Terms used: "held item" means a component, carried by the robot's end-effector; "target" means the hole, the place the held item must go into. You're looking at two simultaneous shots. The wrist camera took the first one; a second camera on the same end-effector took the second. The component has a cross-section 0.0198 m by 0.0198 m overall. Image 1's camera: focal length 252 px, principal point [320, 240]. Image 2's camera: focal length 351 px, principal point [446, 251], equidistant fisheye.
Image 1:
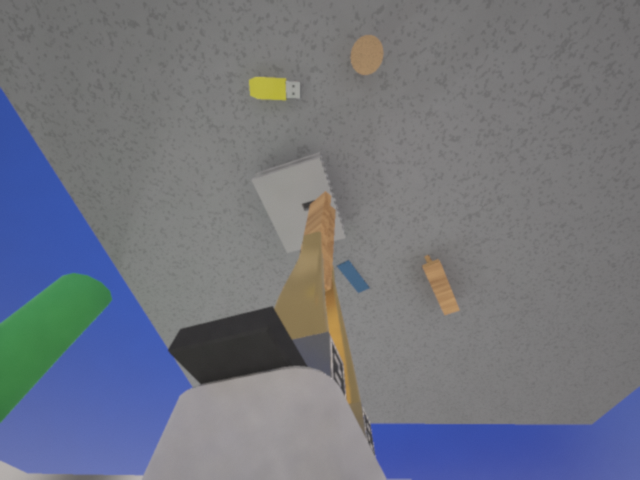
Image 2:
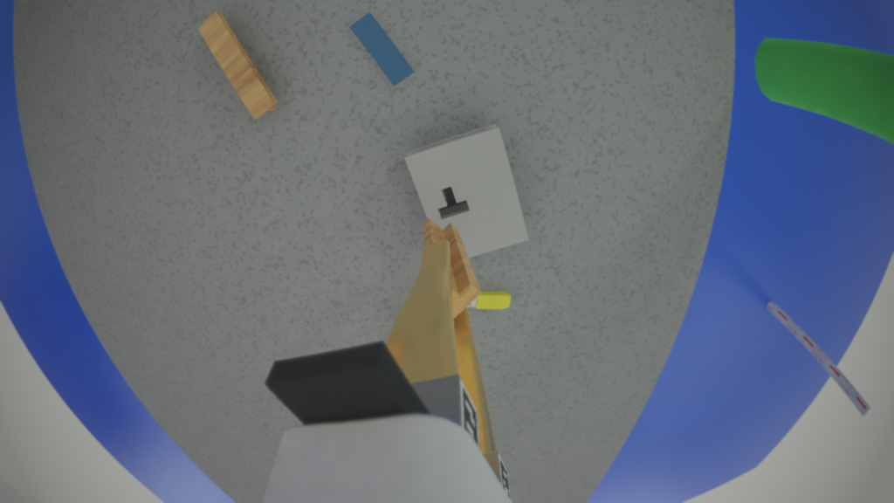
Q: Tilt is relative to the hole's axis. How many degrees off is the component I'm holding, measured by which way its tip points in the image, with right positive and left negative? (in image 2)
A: -4°
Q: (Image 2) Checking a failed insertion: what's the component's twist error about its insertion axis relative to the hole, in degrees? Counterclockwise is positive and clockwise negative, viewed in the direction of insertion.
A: 28°
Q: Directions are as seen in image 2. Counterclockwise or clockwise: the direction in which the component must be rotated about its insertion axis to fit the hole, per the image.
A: clockwise
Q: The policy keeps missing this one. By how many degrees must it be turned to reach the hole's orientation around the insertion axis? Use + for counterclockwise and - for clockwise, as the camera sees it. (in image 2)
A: -28°
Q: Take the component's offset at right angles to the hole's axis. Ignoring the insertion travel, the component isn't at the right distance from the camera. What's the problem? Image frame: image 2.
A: It's too far from the camera.
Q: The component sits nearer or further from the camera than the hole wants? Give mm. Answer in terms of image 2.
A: Further, 13.6 mm.
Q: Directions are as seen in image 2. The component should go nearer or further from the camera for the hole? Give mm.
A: Nearer, 13.6 mm.
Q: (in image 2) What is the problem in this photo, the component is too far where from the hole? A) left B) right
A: A
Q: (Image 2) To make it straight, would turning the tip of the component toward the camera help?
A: Yes
